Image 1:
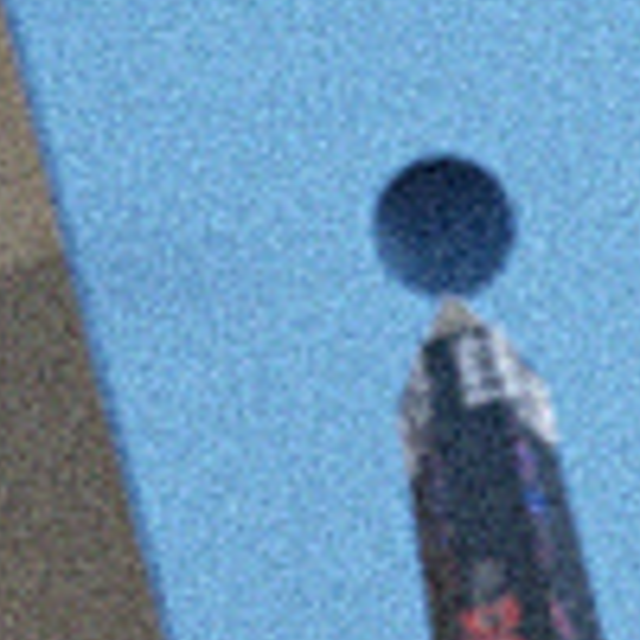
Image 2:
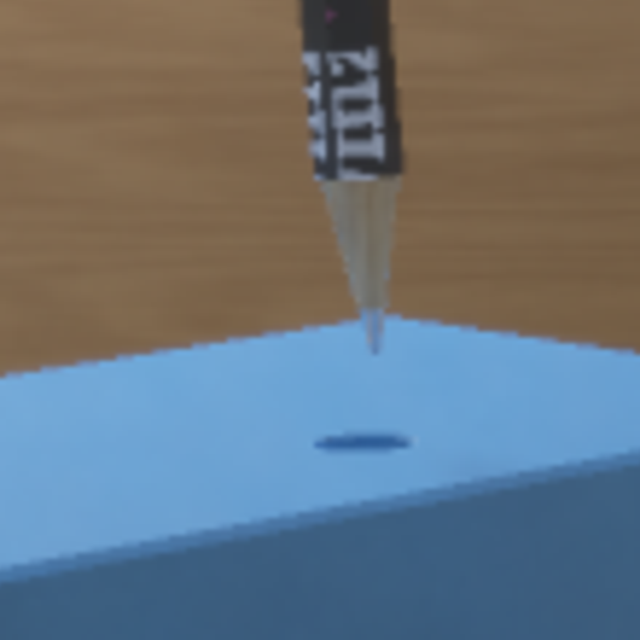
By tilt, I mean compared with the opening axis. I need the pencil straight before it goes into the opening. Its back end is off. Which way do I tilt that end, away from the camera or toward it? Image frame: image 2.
Toward the camera.

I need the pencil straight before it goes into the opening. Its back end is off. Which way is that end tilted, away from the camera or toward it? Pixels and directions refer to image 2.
Away from the camera.

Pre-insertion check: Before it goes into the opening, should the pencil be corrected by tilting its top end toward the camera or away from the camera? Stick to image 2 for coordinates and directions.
Its top end should be tilted 3° toward the camera.

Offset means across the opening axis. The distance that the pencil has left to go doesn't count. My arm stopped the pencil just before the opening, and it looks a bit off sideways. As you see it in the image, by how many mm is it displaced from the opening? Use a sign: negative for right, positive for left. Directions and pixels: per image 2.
-1.4 mm

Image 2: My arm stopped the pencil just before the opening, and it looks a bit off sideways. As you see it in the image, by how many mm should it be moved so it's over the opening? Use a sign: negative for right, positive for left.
+1.4 mm

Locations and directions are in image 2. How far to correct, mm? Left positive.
1.4 mm

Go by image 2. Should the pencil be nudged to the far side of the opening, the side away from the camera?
No
